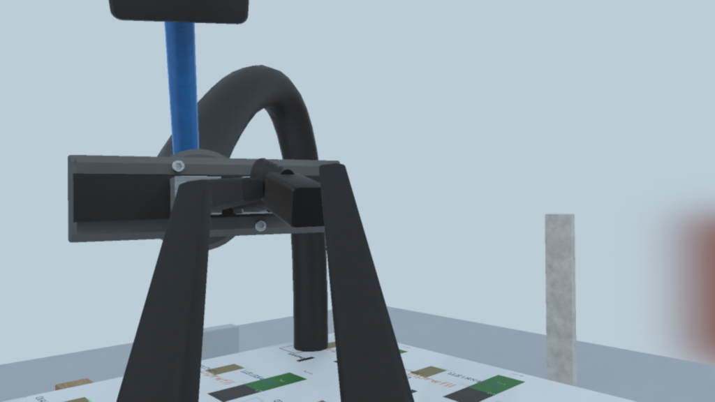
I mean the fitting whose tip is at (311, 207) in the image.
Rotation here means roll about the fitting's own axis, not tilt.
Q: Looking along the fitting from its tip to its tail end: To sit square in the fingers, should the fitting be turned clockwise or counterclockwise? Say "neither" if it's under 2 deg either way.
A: neither
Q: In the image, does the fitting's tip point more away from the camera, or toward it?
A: Toward
